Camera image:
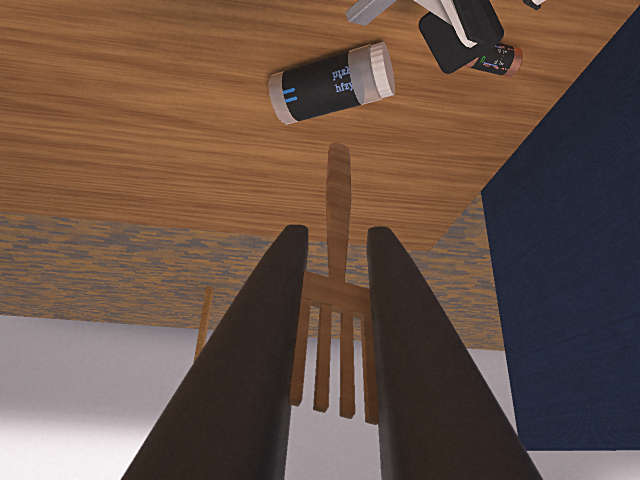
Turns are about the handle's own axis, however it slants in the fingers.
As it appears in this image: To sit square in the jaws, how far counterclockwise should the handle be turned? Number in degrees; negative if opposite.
18
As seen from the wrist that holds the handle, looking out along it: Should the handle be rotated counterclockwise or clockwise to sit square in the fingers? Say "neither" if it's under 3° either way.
counterclockwise
